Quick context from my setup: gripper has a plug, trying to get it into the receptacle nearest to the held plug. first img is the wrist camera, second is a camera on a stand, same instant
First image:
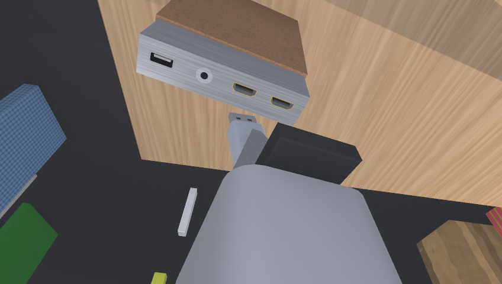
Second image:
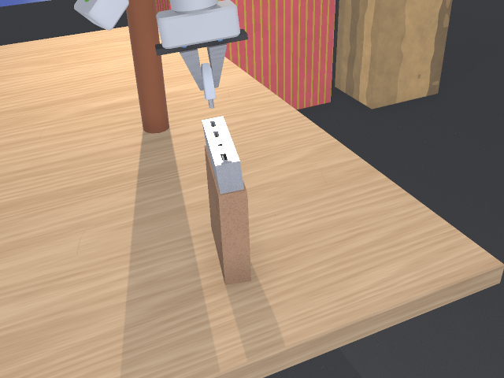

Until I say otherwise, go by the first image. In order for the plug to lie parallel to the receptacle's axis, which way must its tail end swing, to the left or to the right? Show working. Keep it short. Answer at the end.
Tip at (240,117)
10 mm back along its center line: (244,130)
If it were straight, that would be at (239,128)
The difference has a component of 5.6 px to the right
At about 2.03 px/mm, that's 5.6 / 2.03 = 2.8 mm
Its tail end leans asin(2.8 / 10) = 16° that way, so its tip points to the left
Final answer: Left

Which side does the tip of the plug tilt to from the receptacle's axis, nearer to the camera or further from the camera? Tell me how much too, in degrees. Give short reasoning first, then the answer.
Tip at (240,117)
10 mm back along its center line: (244,130)
If it were straight, that would be at (239,128)
The difference has a component of 1.6 px further from the camera
At about 1.63 px/mm, that's 1.6 / 1.63 = 1.0 mm
Its tail end leans asin(1.0 / 10) = 6° that way, so its tip points nearer to the camera
Final answer: Nearer, 6°
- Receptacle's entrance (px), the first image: (244,90)
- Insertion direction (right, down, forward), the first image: [0.04, -0.63, 0.78]
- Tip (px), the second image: (211,107)
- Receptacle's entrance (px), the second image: (216,134)
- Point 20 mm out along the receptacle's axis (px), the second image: (213,116)
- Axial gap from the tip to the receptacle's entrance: 30.0 mm
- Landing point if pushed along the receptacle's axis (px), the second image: (216,134)
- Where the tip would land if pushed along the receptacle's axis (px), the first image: (244,90)
